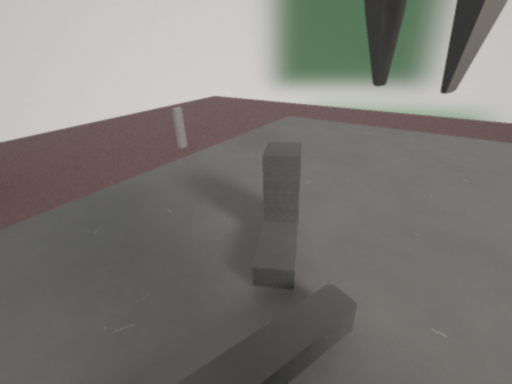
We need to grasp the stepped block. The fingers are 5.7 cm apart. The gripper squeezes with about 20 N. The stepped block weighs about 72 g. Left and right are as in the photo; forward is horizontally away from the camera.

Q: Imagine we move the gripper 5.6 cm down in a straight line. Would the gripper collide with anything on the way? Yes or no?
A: No
